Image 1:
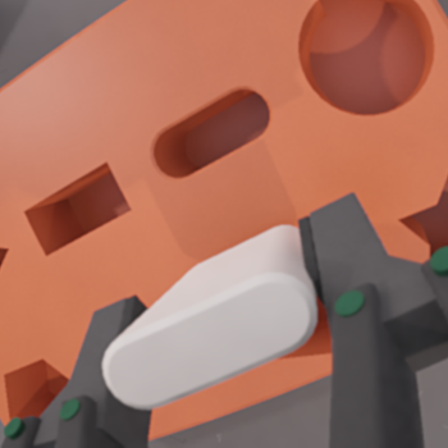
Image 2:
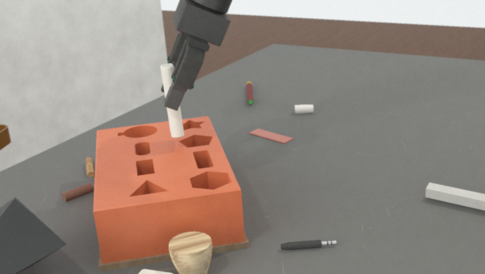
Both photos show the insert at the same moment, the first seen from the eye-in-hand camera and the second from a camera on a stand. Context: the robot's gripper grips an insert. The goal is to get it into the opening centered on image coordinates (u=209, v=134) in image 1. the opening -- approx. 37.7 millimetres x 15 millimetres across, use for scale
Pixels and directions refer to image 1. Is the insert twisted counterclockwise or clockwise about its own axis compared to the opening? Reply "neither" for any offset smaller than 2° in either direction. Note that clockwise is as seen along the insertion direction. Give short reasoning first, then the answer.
Across its tip, its midline runs from (238, 249) to (256, 284)
Matched to the opening, that would run from (238, 249) to (256, 283)
So it's rolled about 1° clockwise
Answer: neither

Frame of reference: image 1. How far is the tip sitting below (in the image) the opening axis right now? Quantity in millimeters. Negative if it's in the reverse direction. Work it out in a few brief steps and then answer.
Tip at (247, 267), opening at (209, 134)
Gap along the axis ≈ 11.6 mm
Pushed straight in, it lands at (255, 256)
Its miss has a component of 120.6 px down in the image
Scale that way ≈ 3.47 px/mm
Offset = 120.6 / 3.47 = 34.8 mm
Answer: 34.8

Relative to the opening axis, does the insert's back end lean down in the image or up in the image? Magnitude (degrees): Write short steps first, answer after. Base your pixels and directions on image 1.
Tip at (247, 267)
50 mm back along its center line: (223, 312)
If it were straight, that would be at (191, 334)
The difference has a component of 24.5 px up in the image
At about 4.92 px/mm, that's 24.5 / 4.92 = 5.0 mm
Its back end leans asin(5.0 / 50) = 6° that way, so its tip points down in the image
Answer: Up, 6°

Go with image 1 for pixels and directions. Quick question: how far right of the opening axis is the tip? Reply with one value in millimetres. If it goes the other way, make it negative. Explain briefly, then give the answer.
Tip at (247, 267), opening at (209, 134)
Gap along the axis ≈ 11.6 mm
Pushed straight in, it lands at (255, 256)
Its miss has a component of 46.7 px right
Scale that way ≈ 3.42 px/mm
Offset = 46.7 / 3.42 = 13.7 mm
Answer: 13.7
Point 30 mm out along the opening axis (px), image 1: (174, 140)
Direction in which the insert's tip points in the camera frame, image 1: [0.11, 0.04, 0.99]
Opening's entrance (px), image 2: (142, 148)
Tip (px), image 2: (177, 134)
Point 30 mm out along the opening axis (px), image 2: (138, 121)
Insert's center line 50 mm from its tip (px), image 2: (170, 87)
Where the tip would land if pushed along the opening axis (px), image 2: (178, 145)

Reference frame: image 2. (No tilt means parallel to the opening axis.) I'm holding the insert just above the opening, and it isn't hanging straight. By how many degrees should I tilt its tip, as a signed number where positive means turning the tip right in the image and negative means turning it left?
-2°

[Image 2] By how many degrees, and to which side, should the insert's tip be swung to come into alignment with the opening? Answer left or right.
2 degrees, left
